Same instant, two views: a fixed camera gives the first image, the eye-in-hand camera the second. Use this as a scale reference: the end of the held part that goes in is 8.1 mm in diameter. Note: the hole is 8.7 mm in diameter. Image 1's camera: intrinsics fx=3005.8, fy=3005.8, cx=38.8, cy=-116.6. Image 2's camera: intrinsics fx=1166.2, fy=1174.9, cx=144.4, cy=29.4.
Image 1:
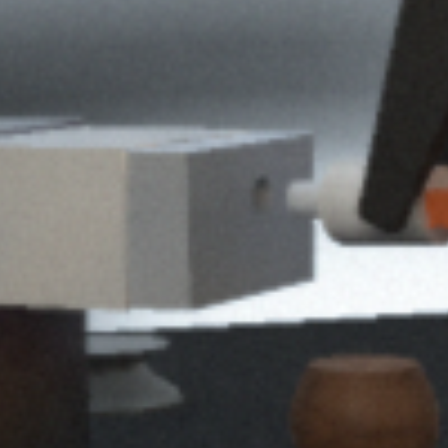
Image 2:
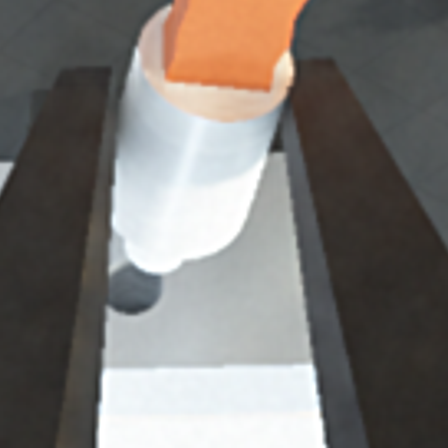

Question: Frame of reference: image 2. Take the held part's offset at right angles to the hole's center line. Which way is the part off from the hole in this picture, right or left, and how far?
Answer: Right, 3.6 mm

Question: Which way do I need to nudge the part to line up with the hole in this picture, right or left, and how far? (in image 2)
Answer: Left, 3.6 mm

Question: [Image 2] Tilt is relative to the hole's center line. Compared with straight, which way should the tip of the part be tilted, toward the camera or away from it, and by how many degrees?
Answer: Toward the camera, 1.9°

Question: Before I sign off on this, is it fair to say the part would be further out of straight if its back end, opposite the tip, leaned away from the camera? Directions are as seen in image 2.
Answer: No

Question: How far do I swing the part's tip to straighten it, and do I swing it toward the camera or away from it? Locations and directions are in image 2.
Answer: 1.9°, toward the camera

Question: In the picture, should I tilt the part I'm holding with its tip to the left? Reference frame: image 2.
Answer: No

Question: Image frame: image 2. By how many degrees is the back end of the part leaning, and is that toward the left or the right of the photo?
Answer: 12.4°, toward the right.
